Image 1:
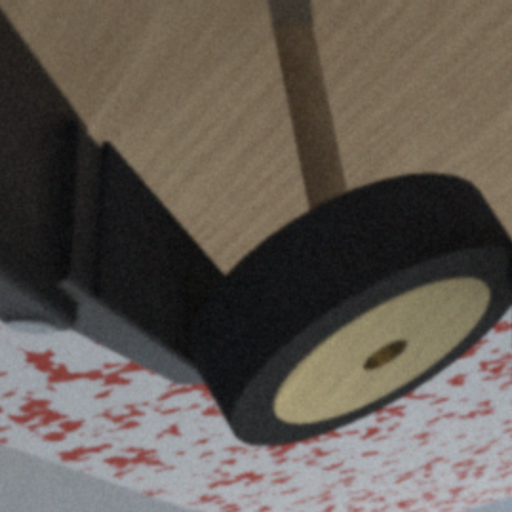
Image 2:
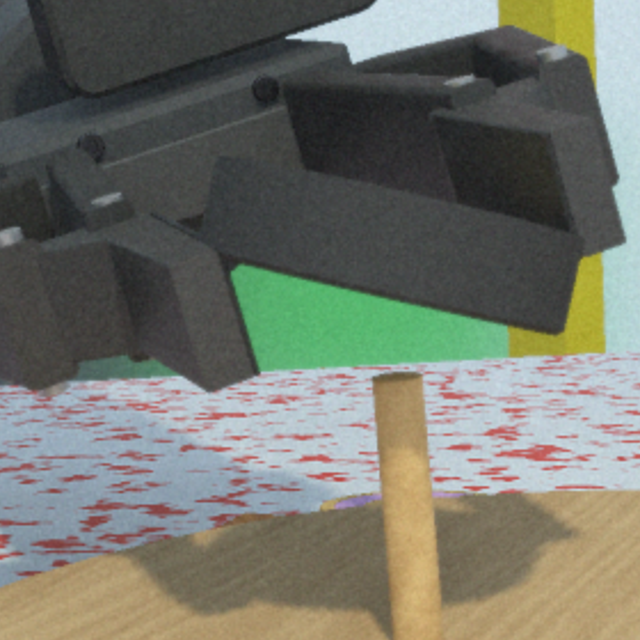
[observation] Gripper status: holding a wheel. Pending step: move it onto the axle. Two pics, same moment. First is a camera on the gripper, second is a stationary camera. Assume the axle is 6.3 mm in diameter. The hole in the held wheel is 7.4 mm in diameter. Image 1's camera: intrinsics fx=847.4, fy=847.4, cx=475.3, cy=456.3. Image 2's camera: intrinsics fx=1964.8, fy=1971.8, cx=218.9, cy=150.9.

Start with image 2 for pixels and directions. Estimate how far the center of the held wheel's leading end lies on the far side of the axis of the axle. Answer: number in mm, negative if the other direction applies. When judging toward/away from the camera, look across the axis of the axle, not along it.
5

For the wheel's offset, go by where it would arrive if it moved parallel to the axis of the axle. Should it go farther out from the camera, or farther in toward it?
Farther in toward the camera, 5 mm.

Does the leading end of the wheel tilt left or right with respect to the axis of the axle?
Left

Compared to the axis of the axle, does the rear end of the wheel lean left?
No

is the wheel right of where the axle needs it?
no

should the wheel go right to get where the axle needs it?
yes

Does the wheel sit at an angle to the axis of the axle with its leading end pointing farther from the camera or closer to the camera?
Closer

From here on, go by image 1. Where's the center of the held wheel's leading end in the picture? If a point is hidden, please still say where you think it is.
(342, 284)

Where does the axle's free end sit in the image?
(335, 236)

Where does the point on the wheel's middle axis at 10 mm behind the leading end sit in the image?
(376, 341)

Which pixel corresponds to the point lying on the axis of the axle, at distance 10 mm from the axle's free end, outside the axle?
(348, 298)

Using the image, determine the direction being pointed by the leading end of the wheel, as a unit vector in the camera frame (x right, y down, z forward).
[-0.52, -0.84, 0.17]

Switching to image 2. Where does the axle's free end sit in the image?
(397, 376)

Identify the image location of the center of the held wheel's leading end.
(377, 294)

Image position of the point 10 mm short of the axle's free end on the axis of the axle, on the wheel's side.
(390, 296)

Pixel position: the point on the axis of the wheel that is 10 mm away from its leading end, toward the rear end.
(394, 216)

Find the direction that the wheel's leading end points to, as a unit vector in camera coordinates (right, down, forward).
[-0.22, 0.97, -0.04]

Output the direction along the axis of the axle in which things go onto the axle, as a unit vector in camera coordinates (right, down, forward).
[0.09, 0.99, 0.07]

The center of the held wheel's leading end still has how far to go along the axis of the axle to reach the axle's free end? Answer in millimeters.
10 mm

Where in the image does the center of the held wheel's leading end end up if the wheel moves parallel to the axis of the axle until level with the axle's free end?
(383, 369)

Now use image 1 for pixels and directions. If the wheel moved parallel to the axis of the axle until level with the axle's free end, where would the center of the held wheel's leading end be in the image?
(329, 222)
